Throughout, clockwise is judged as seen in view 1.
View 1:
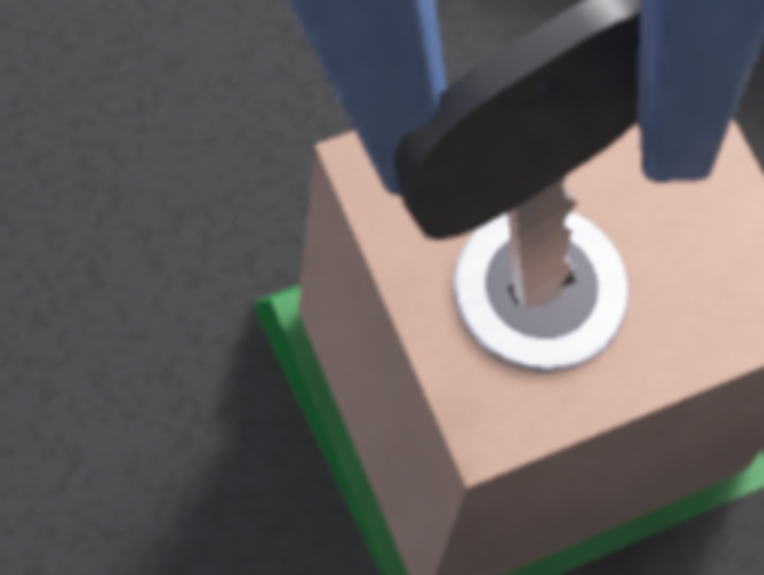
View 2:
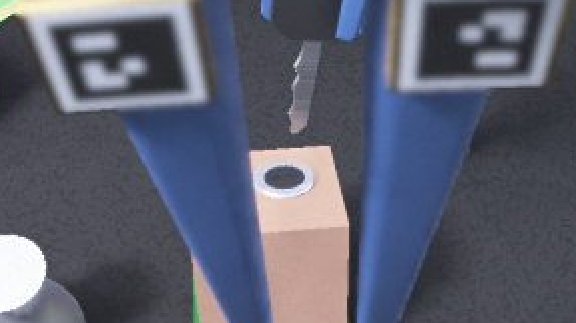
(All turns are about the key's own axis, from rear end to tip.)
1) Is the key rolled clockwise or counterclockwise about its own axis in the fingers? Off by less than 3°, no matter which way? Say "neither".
counterclockwise
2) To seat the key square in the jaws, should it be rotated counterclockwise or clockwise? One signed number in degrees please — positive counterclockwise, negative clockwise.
-31
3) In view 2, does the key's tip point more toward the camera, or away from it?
away
